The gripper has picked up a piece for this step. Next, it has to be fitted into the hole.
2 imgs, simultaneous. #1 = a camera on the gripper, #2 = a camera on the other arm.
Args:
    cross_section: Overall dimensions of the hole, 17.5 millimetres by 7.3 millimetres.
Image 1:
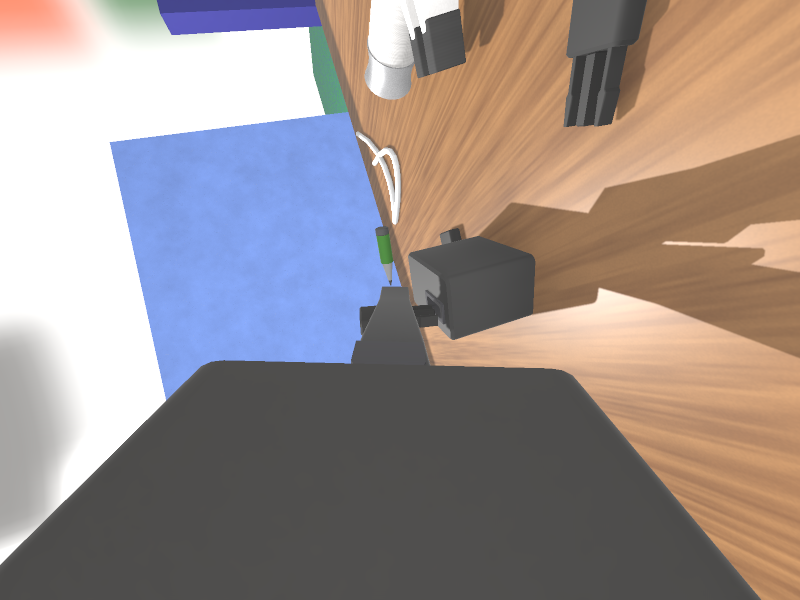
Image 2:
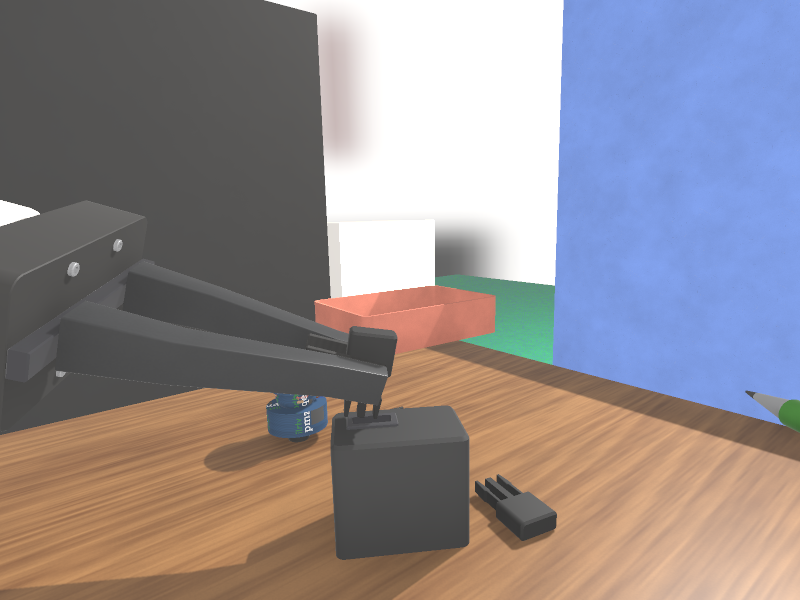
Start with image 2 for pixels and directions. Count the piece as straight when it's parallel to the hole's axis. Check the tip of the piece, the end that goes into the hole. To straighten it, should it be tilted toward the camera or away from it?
Toward the camera
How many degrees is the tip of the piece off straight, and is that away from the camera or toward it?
7°, away from the camera
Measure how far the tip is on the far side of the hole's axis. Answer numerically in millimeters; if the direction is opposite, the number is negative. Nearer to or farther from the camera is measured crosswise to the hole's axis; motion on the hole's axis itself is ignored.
2
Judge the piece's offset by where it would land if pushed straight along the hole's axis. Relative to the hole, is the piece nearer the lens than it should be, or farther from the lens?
Farther
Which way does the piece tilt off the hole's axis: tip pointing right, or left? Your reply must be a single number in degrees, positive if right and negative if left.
-10
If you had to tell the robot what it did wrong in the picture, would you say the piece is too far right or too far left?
I'd say it's too far left.
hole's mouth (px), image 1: (433, 306)
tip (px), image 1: (434, 314)
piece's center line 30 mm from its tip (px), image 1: (378, 319)
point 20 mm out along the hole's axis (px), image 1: (399, 316)
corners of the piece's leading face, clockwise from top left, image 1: (431, 304), (438, 315), (437, 325), (431, 314)
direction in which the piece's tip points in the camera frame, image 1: [0.99, -0.08, 0.12]
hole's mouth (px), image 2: (371, 419)
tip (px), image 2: (360, 414)
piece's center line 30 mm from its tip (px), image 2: (370, 352)
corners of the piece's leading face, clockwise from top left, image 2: (343, 409), (375, 412), (377, 419), (344, 416)
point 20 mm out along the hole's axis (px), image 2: (370, 376)
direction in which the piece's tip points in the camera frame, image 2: [-0.17, 0.95, 0.27]
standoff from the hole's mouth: 2 mm
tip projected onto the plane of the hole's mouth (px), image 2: (360, 418)
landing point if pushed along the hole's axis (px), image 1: (437, 313)
